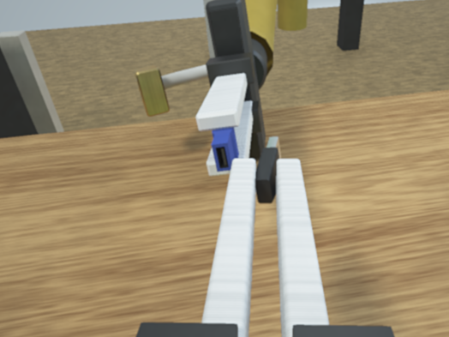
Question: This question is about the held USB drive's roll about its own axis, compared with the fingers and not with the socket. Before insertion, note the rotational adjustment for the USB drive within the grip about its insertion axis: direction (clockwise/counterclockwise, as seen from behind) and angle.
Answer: Clockwise, 8°
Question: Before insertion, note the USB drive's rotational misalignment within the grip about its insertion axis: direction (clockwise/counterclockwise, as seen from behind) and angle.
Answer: Counterclockwise, 8°
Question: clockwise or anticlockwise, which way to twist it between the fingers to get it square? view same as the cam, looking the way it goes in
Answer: clockwise
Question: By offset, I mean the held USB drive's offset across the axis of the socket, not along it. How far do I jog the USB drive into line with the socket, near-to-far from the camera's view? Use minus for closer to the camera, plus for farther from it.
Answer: +11 mm
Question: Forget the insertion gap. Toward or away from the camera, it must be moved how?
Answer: Away from the camera
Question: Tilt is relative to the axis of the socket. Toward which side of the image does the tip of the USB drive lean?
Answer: Right
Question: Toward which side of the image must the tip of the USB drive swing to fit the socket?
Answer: Left
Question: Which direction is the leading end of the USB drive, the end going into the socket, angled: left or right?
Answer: right
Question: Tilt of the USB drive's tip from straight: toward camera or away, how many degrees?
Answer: Toward, 7°
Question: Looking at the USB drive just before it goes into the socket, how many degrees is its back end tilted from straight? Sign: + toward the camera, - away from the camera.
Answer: -7°
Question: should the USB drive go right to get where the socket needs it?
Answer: no
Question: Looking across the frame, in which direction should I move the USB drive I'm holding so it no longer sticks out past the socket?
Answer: To the left.
